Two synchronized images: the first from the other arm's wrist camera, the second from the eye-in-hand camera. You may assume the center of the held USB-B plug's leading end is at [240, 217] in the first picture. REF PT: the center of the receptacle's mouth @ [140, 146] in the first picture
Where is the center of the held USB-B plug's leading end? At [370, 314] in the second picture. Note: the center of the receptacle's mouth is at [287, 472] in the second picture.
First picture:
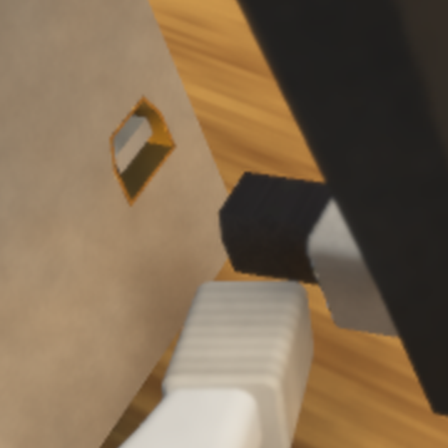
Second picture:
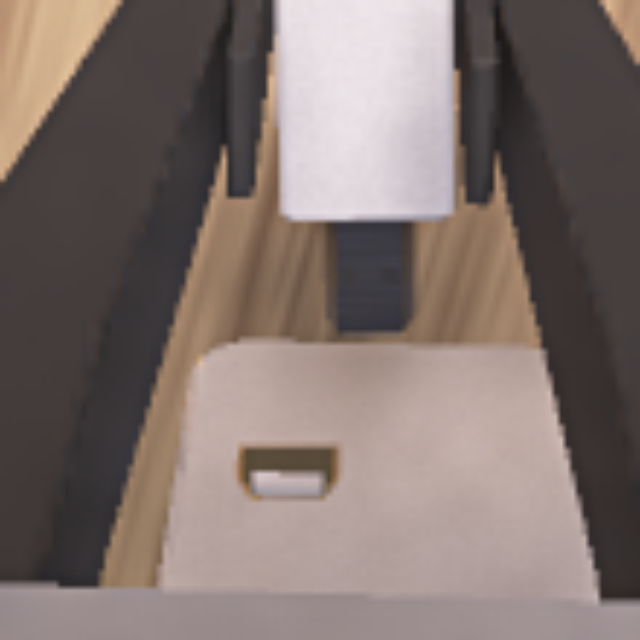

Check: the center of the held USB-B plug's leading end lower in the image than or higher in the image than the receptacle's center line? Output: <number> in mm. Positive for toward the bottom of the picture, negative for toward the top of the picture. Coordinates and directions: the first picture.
5.2
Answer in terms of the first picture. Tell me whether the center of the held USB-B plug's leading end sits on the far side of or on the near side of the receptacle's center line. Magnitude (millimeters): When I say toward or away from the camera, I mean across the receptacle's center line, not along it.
Near side, 4.8 mm
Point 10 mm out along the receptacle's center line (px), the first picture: [221, 161]
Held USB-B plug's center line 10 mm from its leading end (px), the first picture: [331, 230]
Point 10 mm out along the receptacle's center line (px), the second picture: [289, 374]
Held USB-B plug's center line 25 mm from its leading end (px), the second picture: [366, 51]
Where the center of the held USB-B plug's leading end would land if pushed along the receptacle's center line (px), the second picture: [366, 476]
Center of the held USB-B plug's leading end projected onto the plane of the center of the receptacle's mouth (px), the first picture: [102, 191]
